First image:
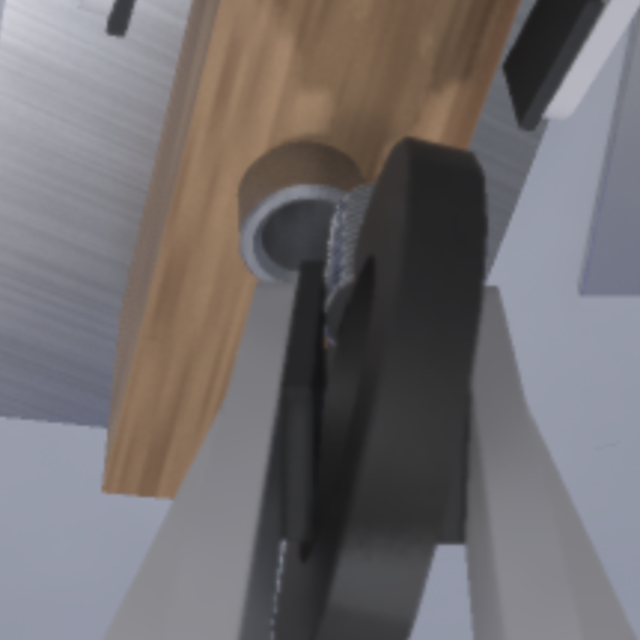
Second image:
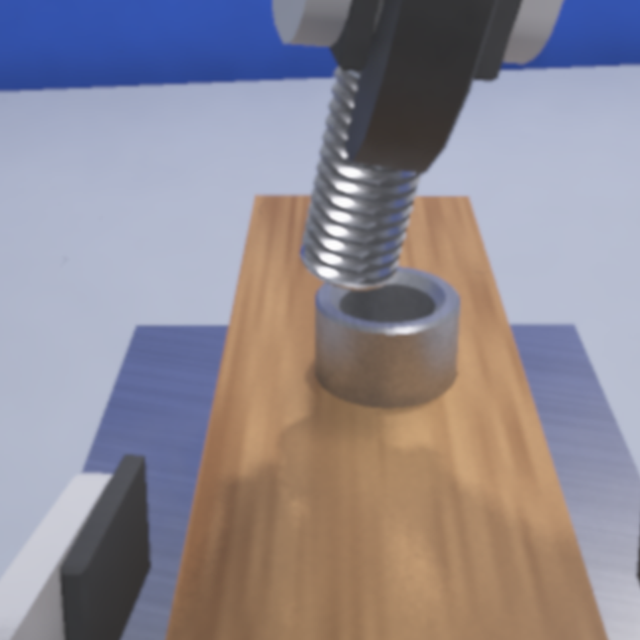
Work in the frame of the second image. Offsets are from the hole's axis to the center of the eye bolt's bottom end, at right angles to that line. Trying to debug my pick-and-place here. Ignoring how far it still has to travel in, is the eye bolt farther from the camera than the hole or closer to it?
Closer
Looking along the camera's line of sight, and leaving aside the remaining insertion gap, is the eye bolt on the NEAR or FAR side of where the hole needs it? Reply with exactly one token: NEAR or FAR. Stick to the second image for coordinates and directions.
NEAR
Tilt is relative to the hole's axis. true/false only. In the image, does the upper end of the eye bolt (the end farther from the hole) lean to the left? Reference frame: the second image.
false
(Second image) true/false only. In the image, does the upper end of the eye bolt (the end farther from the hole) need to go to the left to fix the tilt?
true
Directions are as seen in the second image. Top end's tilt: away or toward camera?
toward
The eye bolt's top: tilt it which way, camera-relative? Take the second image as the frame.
Away from the camera.
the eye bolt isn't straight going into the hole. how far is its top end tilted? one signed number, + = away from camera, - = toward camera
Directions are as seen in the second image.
-9.5°
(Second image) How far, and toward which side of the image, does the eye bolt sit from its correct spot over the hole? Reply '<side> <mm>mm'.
left 4mm
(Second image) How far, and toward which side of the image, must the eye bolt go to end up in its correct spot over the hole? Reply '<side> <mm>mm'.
right 4mm
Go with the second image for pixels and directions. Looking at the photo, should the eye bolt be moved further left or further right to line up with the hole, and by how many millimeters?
Further right, 4 mm
